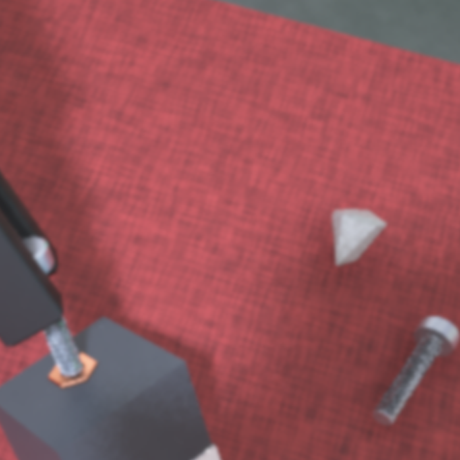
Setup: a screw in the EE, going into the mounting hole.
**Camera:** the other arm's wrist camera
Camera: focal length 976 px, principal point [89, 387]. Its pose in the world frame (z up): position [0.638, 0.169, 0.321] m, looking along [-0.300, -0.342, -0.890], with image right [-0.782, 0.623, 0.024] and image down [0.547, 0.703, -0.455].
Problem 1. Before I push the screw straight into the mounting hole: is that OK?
Yes. It's lined up and straight, so push it straight in.

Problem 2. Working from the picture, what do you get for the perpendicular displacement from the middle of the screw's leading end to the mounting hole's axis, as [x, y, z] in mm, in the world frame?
[-0.1, -0.1, -0.1]

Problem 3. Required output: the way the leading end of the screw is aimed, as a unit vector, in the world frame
[0.00, 0.53, -0.85]

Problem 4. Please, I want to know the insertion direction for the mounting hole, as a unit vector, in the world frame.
[0.00, 0.53, -0.85]

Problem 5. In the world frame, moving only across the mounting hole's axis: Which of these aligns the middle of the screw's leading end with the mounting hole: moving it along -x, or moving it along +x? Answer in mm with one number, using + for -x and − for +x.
0

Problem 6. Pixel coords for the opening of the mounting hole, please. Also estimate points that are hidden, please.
[72, 368]

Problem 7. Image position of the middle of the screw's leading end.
[72, 368]

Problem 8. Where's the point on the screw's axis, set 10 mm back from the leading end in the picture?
[61, 344]

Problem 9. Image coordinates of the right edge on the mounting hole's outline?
[84, 363]

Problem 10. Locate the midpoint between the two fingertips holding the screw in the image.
[35, 300]

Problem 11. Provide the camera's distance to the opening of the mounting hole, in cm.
31.6 cm

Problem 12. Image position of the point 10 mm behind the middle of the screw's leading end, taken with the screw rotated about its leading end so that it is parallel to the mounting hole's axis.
[62, 344]

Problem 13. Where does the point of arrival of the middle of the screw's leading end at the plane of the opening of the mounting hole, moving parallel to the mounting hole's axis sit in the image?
[72, 369]
